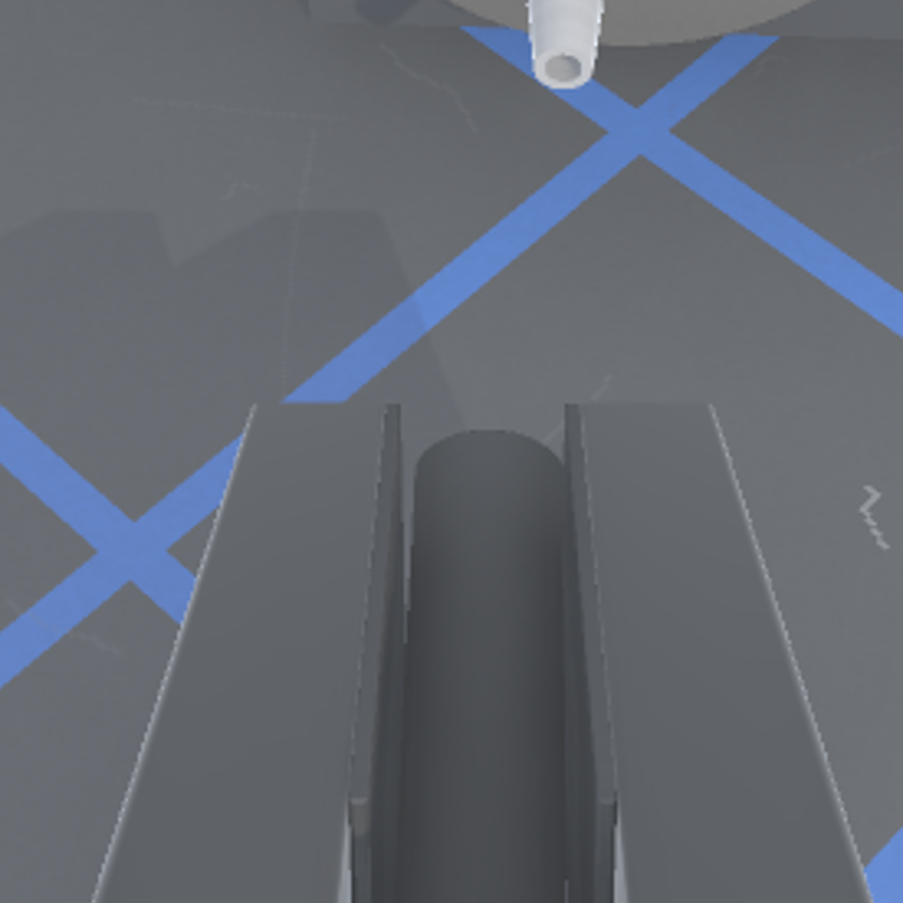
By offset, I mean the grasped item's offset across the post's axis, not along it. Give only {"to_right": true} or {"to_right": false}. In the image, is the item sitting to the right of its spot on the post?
{"to_right": false}
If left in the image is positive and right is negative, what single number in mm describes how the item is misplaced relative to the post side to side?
+3.8 mm
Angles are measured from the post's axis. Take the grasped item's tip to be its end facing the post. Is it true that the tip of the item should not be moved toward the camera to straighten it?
No
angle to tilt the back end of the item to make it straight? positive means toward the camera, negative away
-3°
